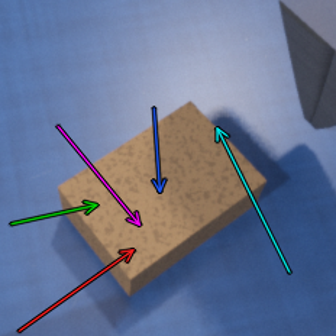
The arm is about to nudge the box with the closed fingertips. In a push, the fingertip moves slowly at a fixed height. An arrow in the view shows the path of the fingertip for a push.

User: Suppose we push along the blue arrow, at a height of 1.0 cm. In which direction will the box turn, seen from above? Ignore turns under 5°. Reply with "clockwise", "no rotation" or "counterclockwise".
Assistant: clockwise
